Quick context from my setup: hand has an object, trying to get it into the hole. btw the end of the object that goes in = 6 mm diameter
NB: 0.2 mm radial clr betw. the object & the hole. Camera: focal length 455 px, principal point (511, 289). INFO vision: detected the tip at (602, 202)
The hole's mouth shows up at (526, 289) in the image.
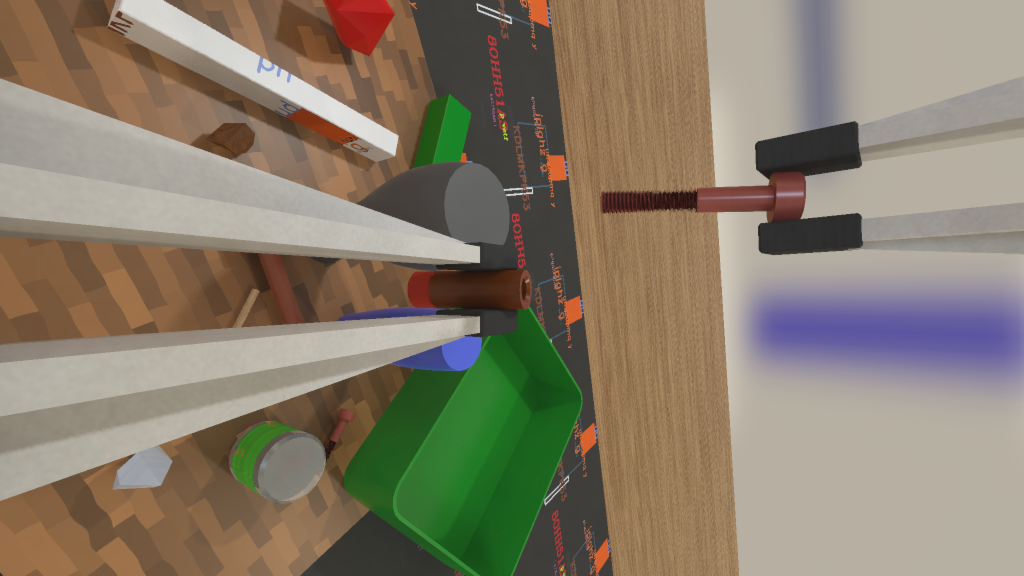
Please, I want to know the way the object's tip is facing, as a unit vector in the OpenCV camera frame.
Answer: [-0.94, -0.04, 0.33]

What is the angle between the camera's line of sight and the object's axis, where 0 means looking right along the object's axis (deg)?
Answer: 81

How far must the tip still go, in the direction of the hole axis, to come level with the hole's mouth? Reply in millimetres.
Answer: 22 mm

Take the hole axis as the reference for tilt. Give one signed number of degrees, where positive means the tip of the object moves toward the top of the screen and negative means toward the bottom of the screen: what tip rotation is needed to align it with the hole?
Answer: -2

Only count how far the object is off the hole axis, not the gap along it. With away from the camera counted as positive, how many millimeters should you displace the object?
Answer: 3 mm

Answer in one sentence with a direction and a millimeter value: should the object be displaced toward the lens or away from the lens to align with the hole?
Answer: It should be displaced 3 mm away from the lens.

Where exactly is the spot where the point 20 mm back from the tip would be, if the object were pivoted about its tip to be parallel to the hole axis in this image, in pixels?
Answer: (686, 197)

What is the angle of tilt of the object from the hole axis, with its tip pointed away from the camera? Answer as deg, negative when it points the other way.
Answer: 0

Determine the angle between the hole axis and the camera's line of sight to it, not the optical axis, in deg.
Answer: 72

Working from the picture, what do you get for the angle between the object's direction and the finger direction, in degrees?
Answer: 20

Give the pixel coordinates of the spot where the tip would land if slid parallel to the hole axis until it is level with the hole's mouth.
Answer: (520, 207)

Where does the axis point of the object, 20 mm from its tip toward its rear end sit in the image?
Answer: (686, 200)
